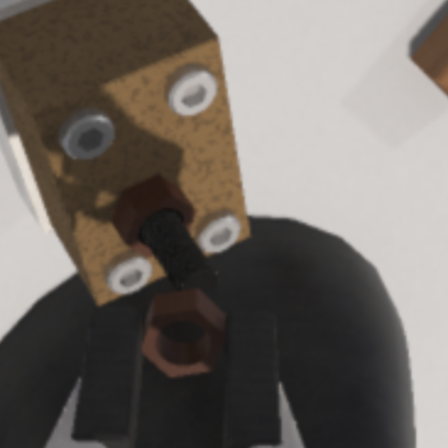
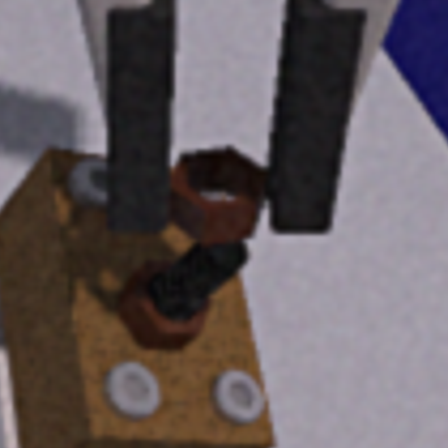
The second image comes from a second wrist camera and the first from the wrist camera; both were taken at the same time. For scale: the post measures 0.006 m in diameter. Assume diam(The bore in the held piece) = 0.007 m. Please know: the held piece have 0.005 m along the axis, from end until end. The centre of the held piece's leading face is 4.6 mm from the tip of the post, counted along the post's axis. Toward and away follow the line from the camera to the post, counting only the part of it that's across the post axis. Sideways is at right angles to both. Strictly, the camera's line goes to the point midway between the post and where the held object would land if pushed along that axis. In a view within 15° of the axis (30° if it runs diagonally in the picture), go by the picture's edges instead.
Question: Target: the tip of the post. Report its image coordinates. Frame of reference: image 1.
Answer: (200, 286)
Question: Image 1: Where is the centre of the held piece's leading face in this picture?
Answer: (184, 321)
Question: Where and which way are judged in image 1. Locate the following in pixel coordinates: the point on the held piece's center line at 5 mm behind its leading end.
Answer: (183, 343)
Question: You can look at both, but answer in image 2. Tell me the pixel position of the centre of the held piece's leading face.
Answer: (215, 214)
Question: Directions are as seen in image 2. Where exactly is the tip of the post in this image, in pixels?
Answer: (228, 246)
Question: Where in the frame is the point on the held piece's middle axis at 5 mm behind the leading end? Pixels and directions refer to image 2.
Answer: (218, 177)
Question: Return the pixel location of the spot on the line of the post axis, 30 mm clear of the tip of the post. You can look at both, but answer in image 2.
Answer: (399, 90)
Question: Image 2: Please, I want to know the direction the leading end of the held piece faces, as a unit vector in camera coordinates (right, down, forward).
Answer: [0.00, 0.67, 0.74]
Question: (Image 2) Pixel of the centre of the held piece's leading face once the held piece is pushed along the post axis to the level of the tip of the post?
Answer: (193, 235)
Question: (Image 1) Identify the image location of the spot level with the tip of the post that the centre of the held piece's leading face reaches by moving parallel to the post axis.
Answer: (169, 297)
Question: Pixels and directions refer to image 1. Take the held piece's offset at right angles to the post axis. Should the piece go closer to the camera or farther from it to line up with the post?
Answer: Farther
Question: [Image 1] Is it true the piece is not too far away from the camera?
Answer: Yes
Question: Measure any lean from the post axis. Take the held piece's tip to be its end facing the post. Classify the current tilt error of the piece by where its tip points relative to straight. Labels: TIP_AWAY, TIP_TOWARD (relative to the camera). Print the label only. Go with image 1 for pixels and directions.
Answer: TIP_AWAY
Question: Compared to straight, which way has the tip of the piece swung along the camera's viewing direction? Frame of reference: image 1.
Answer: Away from the camera
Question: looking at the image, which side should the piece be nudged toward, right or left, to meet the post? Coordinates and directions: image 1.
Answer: right
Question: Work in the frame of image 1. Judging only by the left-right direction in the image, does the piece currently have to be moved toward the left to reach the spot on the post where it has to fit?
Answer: No
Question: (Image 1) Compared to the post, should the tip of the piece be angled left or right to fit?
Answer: Left.
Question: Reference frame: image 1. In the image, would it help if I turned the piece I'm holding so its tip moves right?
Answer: No
